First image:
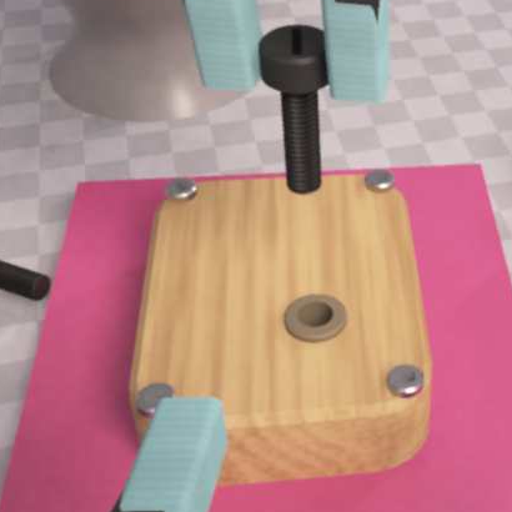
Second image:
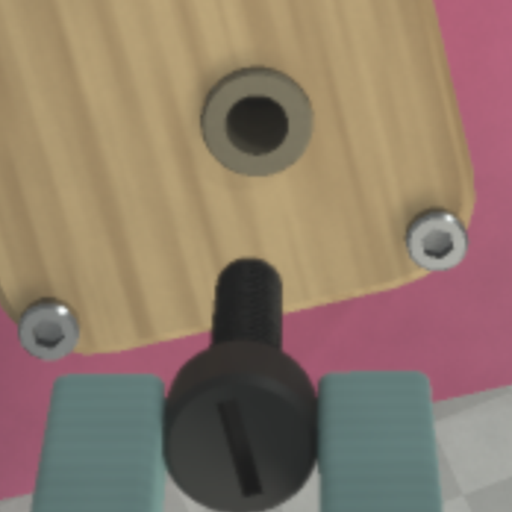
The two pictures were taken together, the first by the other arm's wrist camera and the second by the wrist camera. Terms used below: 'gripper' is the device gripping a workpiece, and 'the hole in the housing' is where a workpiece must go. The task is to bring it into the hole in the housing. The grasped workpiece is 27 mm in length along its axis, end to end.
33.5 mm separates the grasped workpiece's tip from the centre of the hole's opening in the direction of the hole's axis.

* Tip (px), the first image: (304,184)
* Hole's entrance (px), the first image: (315,314)
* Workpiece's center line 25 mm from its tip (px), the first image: (297,55)
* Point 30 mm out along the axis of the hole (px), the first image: (309,189)
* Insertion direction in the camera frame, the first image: [-0.06, 0.79, 0.61]
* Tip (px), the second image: (249,287)
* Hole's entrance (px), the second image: (256,125)
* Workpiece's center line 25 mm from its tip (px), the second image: (240,431)
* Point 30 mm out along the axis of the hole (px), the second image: (249,239)
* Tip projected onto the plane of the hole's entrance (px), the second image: (256,152)
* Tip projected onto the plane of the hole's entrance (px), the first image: (311,325)
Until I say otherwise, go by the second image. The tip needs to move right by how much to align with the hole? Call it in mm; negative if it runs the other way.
-0.2
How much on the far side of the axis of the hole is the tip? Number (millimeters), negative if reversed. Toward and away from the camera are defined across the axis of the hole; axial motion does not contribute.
3.0
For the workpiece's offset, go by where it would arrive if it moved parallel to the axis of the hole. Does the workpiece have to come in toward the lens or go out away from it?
in
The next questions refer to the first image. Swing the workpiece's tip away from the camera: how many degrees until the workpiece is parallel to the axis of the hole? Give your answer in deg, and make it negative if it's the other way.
0
